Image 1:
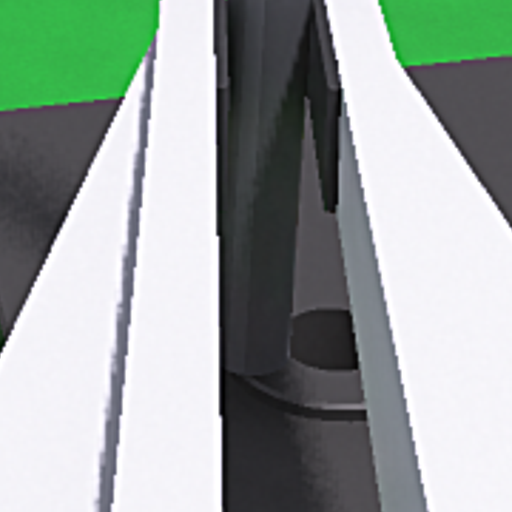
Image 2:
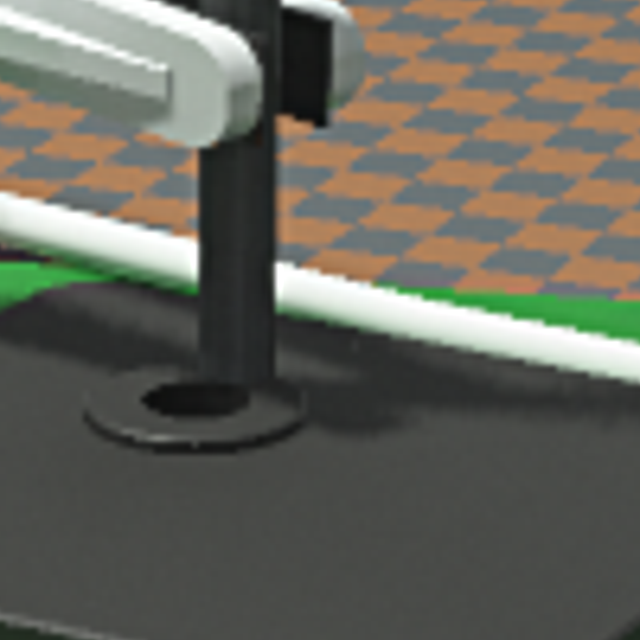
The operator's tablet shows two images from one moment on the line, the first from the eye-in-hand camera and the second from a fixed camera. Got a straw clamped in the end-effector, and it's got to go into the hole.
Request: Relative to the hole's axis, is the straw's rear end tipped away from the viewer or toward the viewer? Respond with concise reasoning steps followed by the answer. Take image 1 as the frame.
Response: If it were straight, the straw would be seen about 56° from end-on
It's seen about 58° from end-on
Its rear end leans 58 - 56 = 2° away from the viewer, so its tip points toward the viewer
=> away
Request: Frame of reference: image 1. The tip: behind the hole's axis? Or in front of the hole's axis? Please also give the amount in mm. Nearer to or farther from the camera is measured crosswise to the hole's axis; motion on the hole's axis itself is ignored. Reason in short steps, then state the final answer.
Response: Image 1: tip at x=249, y=352, hole at x=334, y=338
Image 2: tip at x=235, y=369, hole at x=196, y=400
Let g be the gap along the axis, d the offset away from image 1's camera, and s the offset to the right in image 1
s ≈ -8.4 mm
In image 1 it looks -1.8 mm out along the axis: 0.83 g + 0.55 d + 0.02 s = -1.8
In image 2 it looks 3.1 mm out along the axis: 0.94 g - 0.26 d - 0.23 s = 3.1
Solving: g = 0.3 mm, d = -3.4 mm
=> 3.4 mm in front
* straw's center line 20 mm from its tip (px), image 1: x=259, y=169
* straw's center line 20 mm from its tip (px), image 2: x=238, y=184
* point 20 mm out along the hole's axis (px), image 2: x=199, y=209
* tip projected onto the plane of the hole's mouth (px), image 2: x=235, y=372
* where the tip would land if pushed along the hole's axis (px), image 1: x=249, y=355
